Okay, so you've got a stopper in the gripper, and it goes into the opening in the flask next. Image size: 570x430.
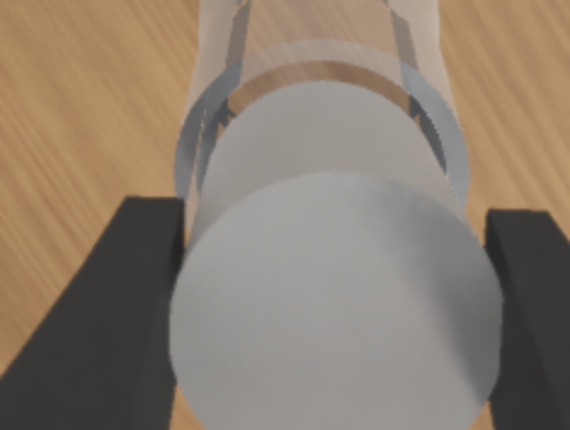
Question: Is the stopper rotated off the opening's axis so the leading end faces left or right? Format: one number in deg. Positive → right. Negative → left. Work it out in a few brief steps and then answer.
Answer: Leading end at [322, 194]
20 mm back along its center line: [331, 280]
If it were straight, that would be at [323, 299]
The difference has a component of 8.0 px right
At about 10.29 px/mm, that's 8.0 / 10.29 = 0.8 mm
Its back end leans asin(0.8 / 20) = 2° that way, so its leading end points left
=> -2

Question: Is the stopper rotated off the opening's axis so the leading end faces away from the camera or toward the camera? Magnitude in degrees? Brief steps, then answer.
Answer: If it were straight, the stopper would be seen about 29° from end-on
It's seen about 24° from end-on
Its back end leans 29 - 24 = 5° toward the camera, so its leading end points away from the camera
=> Away, 5 deg

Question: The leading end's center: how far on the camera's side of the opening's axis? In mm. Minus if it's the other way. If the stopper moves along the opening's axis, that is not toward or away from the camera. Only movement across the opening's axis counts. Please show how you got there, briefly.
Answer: Leading end at [322, 194], opening at [320, 177]
Gap along the axis ≈ 4.0 mm
Pushed straight in, it lands at [321, 177]
Its miss has a component of 0.4 px away from the camera
Scale that way ≈ 7.78 px/mm
Offset = 0.4 / 7.78 = 0.1 mm
=> -0.1
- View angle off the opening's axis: 29 deg
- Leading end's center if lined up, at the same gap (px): [320, 194]
